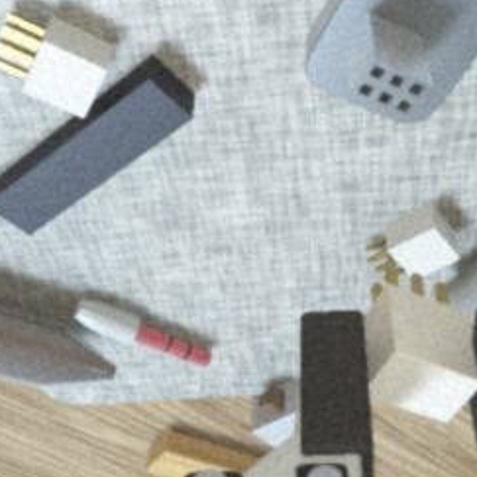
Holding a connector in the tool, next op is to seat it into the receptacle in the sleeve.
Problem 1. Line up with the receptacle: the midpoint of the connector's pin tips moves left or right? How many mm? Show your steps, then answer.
Tip at (408,285), receptacle at (391,90)
Gap along the axis ≈ 59.8 mm
Pushed straight in, it lands at (382,86)
Its miss has a component of 8.0 px left
Scale that way ≈ 4.49 px/mm
Offset = 8.0 / 4.49 = 1.8 mm
Answer: right, 1.8 mm

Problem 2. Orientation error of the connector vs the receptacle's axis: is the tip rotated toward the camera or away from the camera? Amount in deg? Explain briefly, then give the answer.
If it were straight, the connector would be seen about 49° from end-on
It's seen about 42° from end-on
Its back end leans 49 - 42 = 7° toward the camera, so its tip points away from the camera
Answer: away, 7 degrees

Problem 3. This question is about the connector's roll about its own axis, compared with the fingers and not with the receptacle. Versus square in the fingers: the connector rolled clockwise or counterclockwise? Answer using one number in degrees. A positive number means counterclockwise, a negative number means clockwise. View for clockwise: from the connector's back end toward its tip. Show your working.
Across its tip, its midline runs from (379,275) to (435,296)
Square in the fingers, that would run from (375,286) to (440,284)
So it's rolled about 28° clockwise
Answer: -28

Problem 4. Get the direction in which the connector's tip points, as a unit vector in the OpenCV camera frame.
[0.00, -0.69, 0.72]
